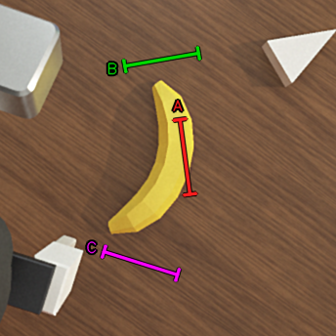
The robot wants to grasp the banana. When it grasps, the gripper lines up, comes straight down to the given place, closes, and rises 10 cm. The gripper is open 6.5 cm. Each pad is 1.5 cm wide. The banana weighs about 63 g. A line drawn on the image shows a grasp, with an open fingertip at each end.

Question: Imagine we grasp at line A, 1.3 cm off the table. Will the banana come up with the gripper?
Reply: No.
